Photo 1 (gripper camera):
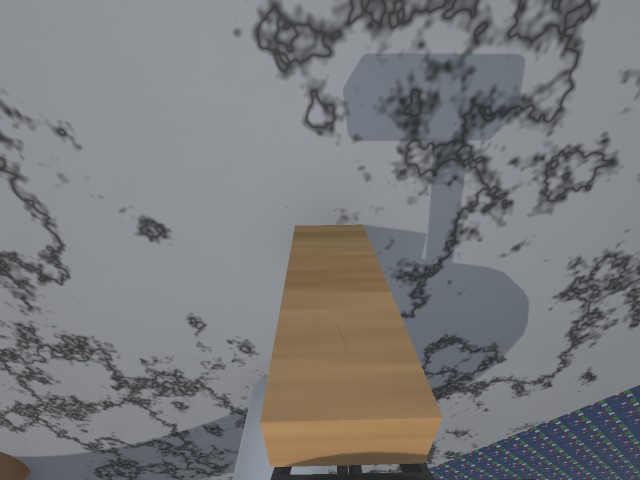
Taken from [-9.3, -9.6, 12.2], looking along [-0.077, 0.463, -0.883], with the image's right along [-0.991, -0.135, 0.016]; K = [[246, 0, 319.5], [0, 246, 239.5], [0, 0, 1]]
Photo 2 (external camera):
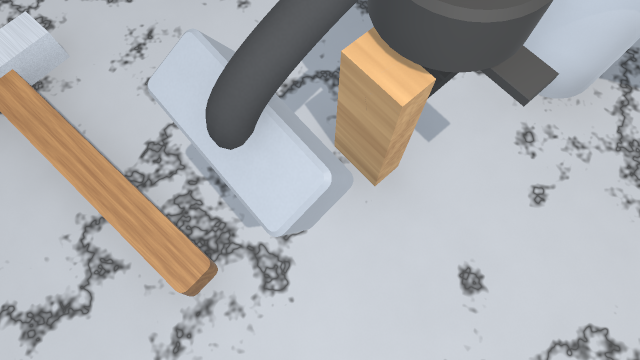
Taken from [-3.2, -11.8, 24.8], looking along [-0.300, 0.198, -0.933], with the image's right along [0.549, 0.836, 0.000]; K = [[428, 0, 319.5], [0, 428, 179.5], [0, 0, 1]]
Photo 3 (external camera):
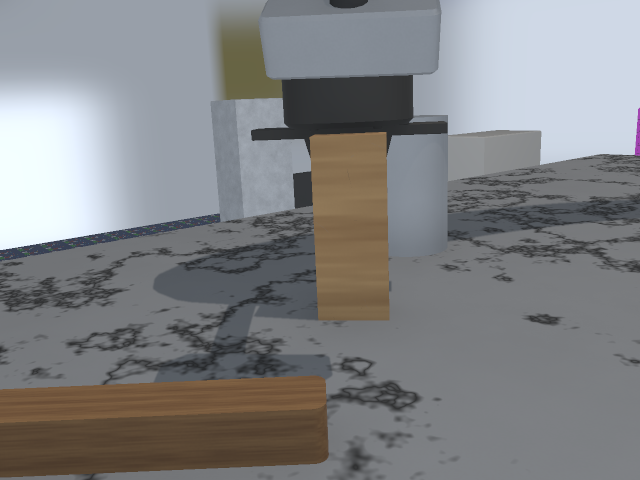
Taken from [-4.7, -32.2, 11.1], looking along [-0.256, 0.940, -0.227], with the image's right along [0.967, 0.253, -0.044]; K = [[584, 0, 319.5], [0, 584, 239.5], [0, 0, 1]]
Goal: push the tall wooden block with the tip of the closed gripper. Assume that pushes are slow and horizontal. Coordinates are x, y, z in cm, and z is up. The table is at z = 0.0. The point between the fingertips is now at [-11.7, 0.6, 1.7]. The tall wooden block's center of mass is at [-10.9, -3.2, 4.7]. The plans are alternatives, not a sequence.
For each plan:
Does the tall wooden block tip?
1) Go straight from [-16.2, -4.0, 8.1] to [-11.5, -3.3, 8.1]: Yes.
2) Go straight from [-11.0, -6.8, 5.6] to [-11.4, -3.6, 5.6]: Yes.
